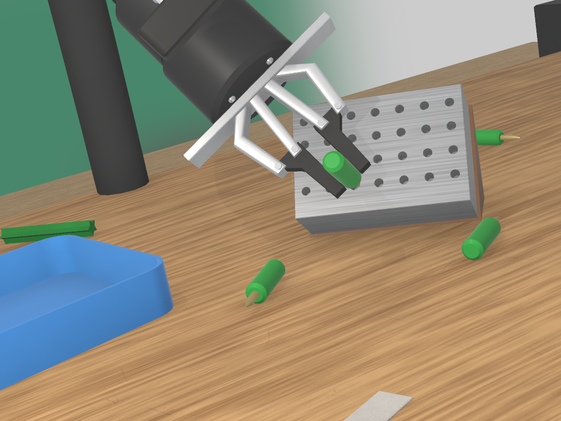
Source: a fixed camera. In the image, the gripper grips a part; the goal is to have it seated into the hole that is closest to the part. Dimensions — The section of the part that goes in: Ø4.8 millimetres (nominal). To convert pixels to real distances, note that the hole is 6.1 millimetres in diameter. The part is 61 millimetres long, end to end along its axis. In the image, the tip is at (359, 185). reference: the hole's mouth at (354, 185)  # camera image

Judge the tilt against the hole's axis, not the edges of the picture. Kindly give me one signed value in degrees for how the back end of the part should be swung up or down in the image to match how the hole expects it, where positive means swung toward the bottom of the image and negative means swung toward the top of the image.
-2°

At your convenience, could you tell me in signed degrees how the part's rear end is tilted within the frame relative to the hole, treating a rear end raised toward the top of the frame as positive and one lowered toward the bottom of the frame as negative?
-2°

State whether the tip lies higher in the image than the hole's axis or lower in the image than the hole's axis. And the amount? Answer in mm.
2.0 mm lower

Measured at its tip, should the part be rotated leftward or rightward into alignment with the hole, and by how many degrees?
Leftward, 3°

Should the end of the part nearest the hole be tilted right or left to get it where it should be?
left
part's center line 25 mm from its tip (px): (348, 176)
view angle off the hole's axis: 22°
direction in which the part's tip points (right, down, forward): [0.34, 0.22, 0.91]
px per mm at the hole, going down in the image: 1.5
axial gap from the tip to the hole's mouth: 4.5 mm
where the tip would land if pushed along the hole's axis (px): (361, 187)
